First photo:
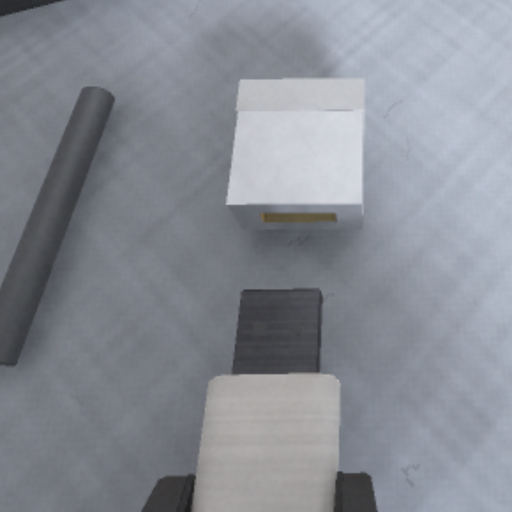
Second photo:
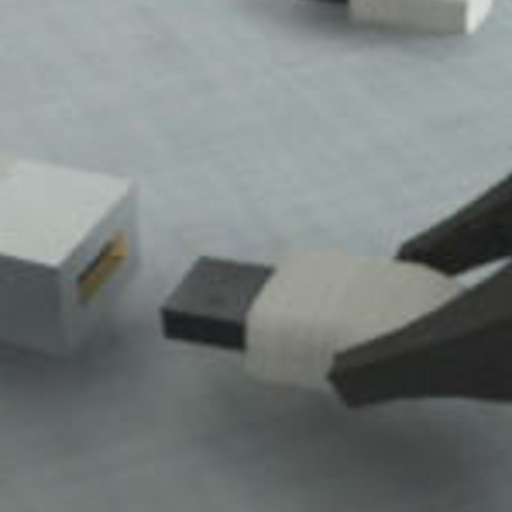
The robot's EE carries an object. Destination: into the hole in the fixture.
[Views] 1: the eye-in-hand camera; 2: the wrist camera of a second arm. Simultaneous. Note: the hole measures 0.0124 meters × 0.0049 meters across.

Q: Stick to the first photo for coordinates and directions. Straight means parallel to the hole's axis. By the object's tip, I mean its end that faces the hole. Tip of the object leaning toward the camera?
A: No
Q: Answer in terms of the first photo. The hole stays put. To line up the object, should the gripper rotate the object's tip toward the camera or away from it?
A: Rotate the tip 3° toward the camera.
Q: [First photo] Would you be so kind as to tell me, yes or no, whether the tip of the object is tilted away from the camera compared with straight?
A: Yes
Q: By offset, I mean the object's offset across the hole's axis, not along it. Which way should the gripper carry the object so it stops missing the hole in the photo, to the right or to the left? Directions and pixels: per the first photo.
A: It should carry it to the right.
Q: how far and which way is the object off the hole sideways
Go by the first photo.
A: 1.7 mm left
